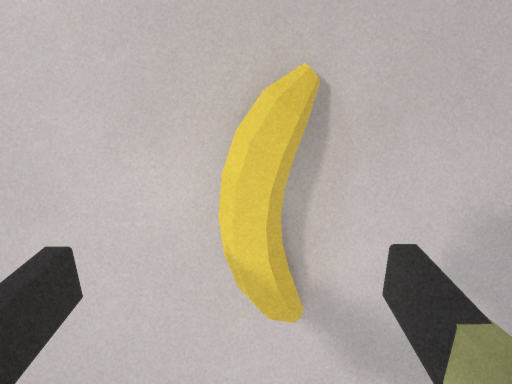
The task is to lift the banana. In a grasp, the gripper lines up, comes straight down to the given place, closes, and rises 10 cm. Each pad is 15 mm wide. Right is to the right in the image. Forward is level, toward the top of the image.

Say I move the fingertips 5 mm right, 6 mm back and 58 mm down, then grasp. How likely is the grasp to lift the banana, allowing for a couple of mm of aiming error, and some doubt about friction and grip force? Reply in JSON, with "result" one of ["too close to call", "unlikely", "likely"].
{"result": "likely"}

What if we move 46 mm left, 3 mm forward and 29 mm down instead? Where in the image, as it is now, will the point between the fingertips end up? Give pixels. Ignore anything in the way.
(112, 221)
